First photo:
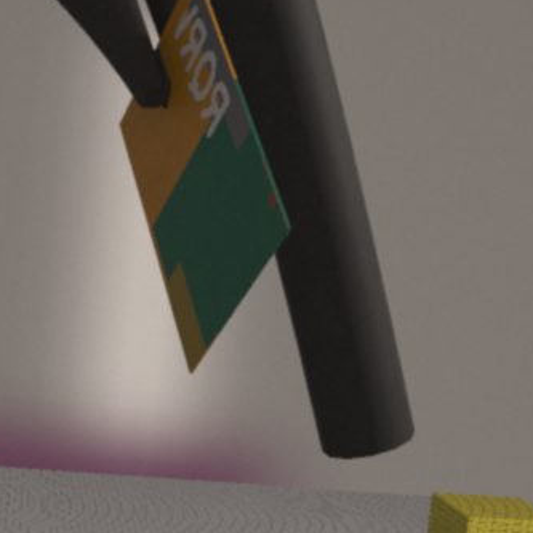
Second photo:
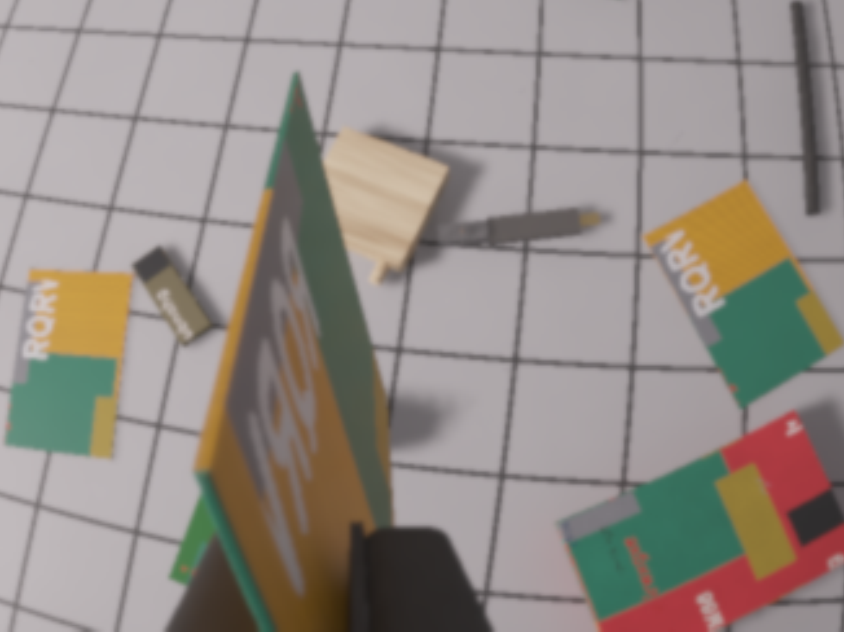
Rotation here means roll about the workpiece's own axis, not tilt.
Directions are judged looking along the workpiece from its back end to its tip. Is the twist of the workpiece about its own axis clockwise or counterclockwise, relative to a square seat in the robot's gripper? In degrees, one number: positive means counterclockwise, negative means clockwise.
14.5
